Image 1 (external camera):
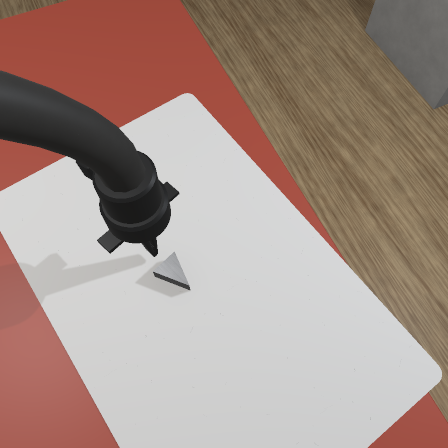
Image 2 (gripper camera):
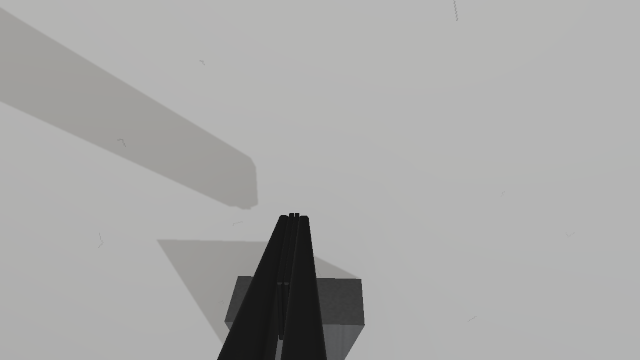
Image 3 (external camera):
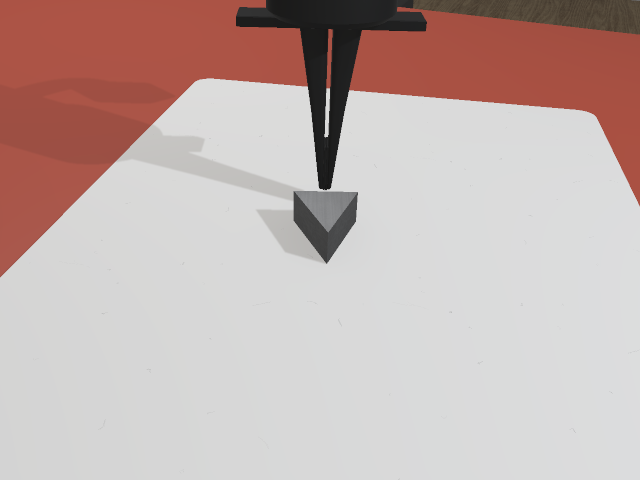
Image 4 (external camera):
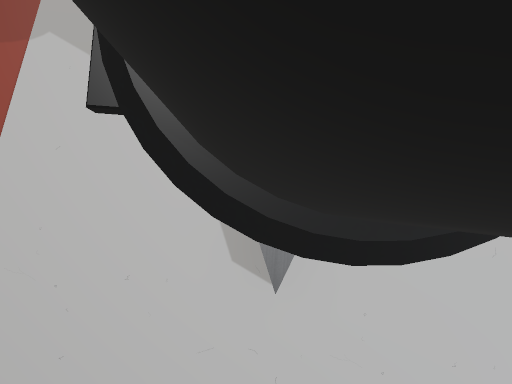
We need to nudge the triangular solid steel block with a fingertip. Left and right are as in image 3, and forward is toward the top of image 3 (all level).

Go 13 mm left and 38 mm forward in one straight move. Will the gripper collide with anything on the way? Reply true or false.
false
